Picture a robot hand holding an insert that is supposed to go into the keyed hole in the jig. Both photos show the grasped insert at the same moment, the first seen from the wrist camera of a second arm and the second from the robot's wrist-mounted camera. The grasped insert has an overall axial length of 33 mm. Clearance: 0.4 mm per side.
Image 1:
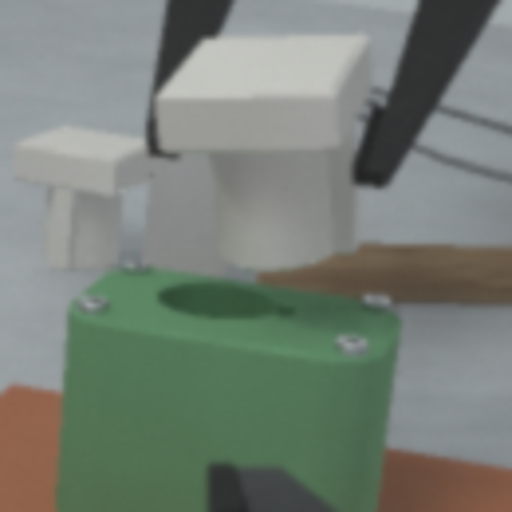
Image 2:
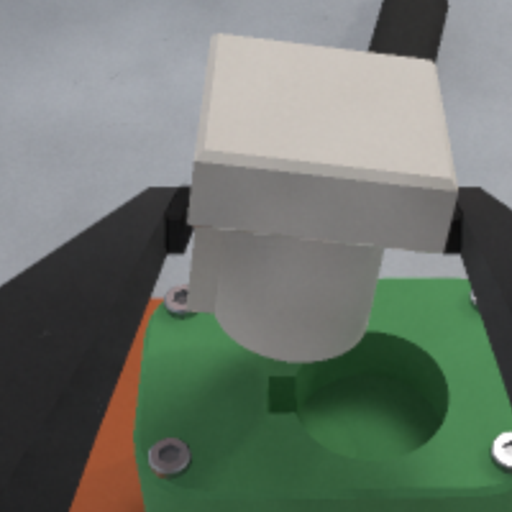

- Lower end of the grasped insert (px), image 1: x=279, y=247
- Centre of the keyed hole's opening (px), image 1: x=217, y=301
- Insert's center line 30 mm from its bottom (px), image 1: x=265, y=80
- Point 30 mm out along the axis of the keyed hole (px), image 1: x=233, y=135
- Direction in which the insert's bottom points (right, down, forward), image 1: [0.12, 0.87, 0.47]
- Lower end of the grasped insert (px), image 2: x=290, y=311
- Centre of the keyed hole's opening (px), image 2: x=370, y=393
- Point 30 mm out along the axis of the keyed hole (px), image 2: x=377, y=247
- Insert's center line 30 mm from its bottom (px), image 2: x=323, y=123
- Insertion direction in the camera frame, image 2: [0.00, 0.72, 0.69]
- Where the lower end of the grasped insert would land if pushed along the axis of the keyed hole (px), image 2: x=291, y=368
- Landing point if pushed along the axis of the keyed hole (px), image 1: x=272, y=317
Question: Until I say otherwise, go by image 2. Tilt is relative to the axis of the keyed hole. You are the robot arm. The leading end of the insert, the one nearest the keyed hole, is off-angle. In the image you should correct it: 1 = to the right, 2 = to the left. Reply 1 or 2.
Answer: 1
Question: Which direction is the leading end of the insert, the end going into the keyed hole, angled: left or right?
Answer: left
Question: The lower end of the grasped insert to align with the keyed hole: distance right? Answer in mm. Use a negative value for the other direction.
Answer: 11.1
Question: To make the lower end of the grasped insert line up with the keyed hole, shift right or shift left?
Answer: Right
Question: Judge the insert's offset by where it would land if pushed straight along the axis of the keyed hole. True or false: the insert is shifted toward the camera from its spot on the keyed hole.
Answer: False
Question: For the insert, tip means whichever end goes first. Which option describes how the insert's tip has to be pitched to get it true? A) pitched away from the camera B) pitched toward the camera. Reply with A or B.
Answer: A
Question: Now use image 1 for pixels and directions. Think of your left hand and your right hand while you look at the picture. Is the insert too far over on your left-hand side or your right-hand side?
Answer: It's too far over on the right-hand side.
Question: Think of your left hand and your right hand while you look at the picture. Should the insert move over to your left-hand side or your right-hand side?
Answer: It should move over to the left-hand side.
